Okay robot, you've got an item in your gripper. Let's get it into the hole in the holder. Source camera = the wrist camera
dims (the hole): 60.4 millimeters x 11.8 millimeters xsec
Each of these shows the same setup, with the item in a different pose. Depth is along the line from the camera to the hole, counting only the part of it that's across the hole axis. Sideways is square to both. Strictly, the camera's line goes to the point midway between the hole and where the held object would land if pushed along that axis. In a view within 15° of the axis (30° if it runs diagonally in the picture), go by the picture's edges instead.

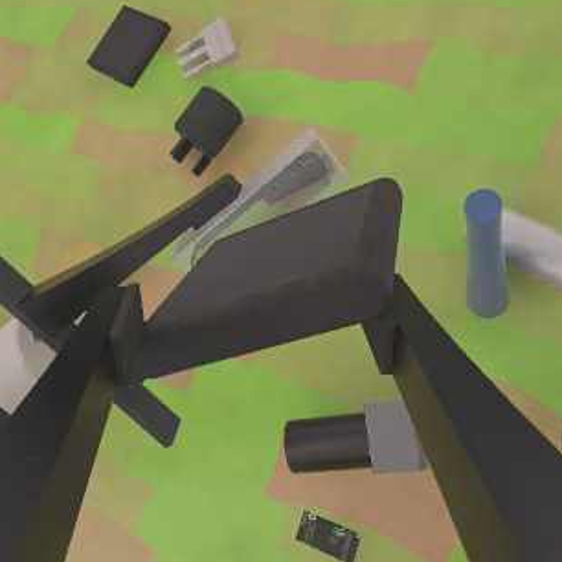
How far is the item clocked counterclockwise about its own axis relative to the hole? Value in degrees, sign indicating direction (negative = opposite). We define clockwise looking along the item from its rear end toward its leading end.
-15

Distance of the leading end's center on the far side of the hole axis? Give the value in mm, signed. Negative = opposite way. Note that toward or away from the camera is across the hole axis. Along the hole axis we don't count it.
-9.1

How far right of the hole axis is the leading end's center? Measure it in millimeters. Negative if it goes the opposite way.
13.5

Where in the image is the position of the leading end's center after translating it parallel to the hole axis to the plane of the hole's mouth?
[294, 193]

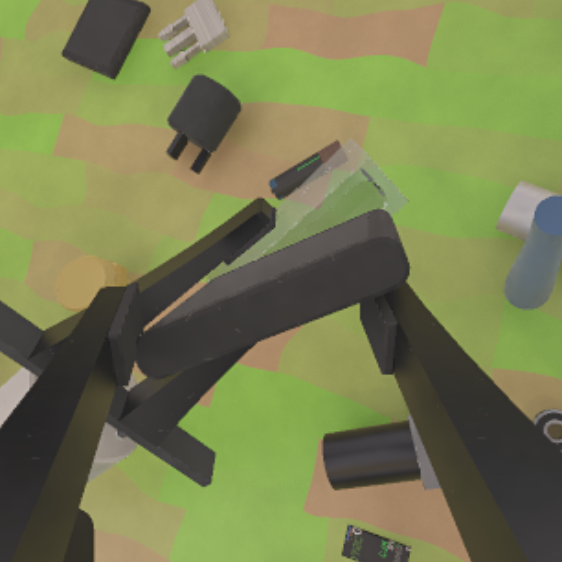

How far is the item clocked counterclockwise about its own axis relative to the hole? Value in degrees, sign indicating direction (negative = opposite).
-18

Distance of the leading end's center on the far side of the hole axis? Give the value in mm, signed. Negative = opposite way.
-2.1

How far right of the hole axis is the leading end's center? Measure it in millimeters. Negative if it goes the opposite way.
-1.9

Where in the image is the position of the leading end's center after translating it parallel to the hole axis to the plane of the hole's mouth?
[295, 251]

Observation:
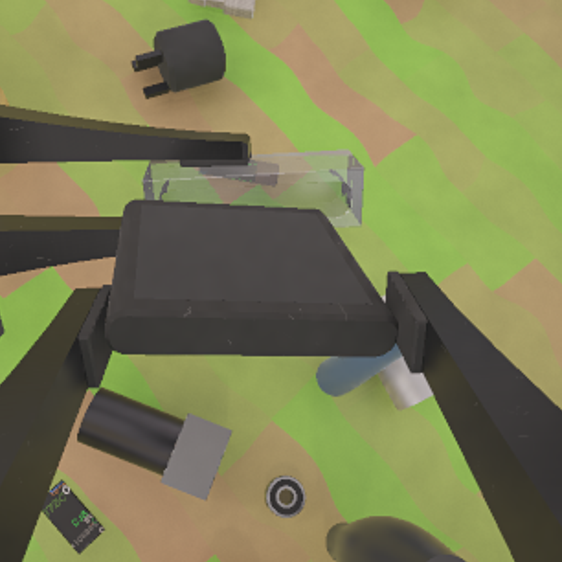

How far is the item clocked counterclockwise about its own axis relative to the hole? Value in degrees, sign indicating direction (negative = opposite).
-9

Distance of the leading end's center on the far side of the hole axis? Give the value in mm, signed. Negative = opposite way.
-1.1

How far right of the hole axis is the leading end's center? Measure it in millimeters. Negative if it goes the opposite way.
-8.8

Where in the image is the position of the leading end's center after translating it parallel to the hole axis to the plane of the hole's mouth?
[226, 204]

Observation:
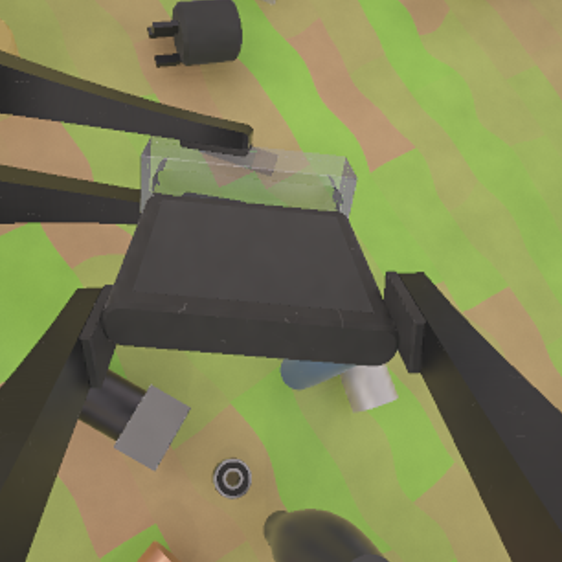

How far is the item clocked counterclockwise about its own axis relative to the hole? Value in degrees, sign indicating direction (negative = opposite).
0

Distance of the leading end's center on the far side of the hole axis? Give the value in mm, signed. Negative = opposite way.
0.0

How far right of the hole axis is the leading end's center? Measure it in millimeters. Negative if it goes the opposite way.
0.1

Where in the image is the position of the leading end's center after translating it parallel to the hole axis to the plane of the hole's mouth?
[247, 196]

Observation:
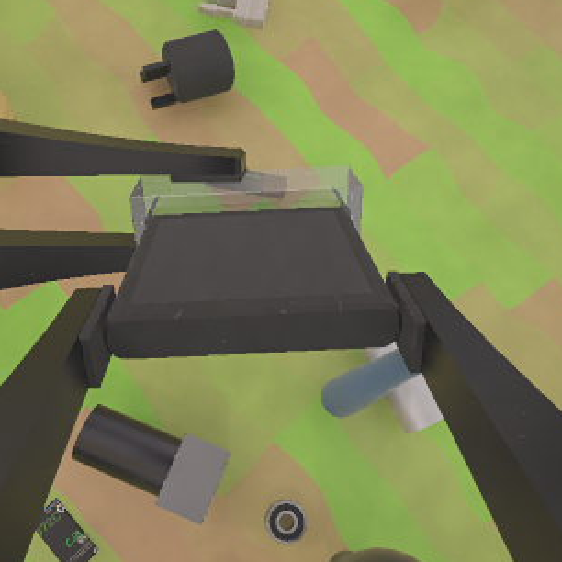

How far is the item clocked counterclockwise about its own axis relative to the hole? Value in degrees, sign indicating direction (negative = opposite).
0

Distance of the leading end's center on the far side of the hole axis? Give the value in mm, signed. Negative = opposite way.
0.0

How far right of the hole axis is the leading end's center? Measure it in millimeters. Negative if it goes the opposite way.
0.0

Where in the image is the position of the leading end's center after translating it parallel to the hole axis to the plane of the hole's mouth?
[247, 223]

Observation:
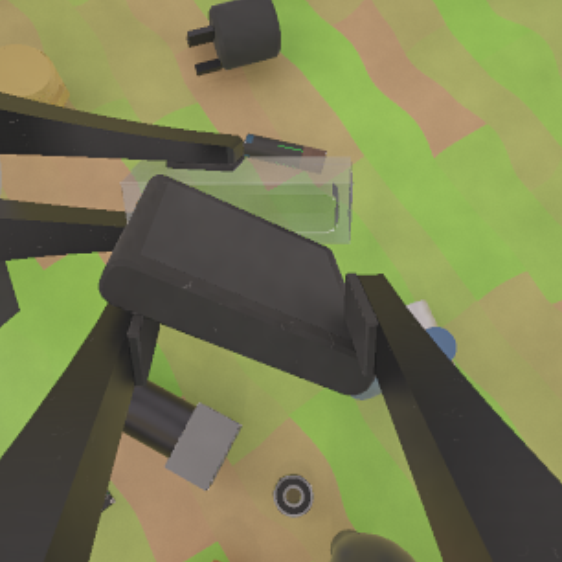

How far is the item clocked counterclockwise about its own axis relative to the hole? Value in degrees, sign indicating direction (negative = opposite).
-28

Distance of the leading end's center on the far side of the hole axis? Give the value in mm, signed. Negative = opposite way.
1.5

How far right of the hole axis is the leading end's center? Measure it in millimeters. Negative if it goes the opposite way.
3.0

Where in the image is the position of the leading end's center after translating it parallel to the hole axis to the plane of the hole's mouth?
[243, 221]

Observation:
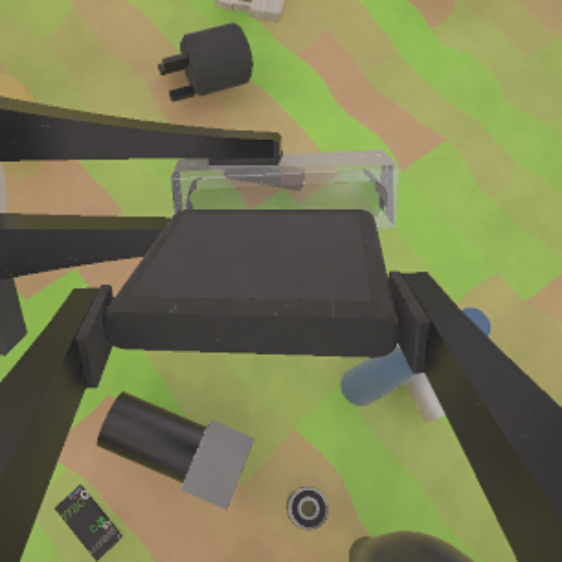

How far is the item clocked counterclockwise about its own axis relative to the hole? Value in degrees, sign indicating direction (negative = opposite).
0

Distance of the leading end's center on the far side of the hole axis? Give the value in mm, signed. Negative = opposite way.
2.5

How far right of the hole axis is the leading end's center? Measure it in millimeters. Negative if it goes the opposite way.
-5.3

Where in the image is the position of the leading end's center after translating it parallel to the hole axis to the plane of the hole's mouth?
[270, 215]

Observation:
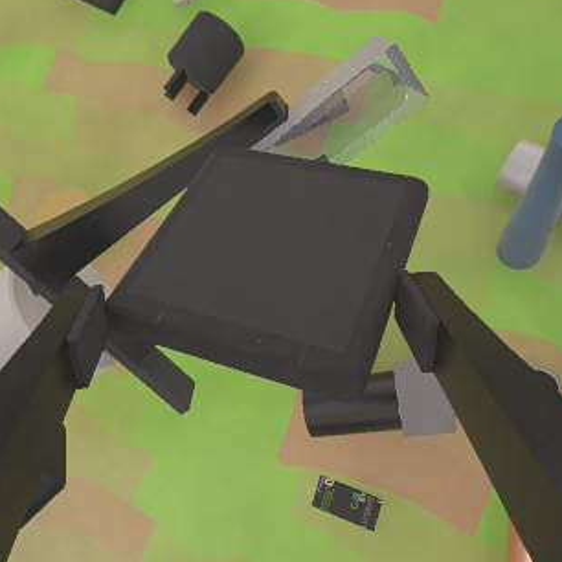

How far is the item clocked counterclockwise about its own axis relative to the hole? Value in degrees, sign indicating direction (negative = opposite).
-37

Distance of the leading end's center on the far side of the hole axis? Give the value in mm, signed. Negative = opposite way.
0.0

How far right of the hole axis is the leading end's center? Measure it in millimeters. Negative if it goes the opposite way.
-3.1

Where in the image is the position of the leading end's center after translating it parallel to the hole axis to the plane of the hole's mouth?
[306, 154]
